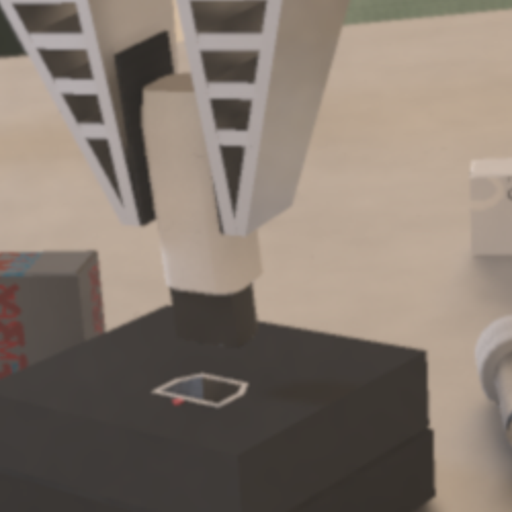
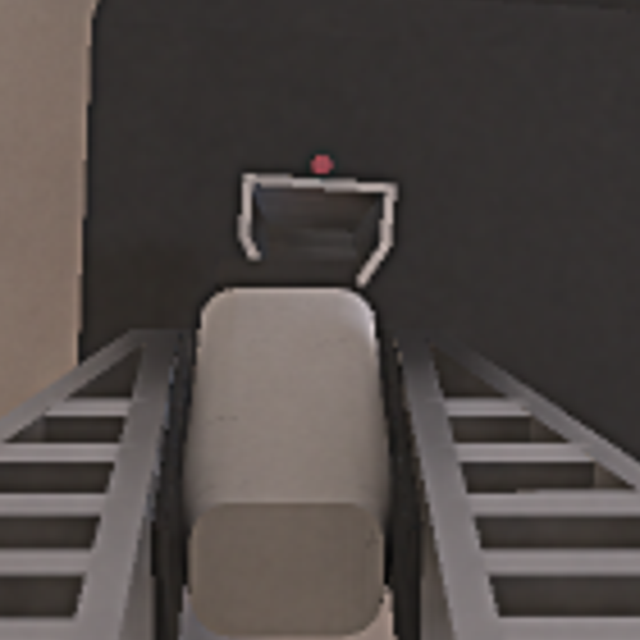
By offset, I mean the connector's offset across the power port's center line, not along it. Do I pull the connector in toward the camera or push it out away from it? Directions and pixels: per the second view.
Pull it in toward the camera, 2.8 mm.
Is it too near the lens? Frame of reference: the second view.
No
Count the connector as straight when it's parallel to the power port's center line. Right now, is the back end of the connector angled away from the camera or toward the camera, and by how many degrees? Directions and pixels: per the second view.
Toward the camera, 5 degrees
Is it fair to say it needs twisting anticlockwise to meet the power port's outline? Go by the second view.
No
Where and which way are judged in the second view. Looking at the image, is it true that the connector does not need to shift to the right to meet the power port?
No
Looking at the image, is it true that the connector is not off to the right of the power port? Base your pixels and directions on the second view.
Yes
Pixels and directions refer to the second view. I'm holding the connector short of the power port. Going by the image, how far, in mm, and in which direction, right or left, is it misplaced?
2.9 mm, left
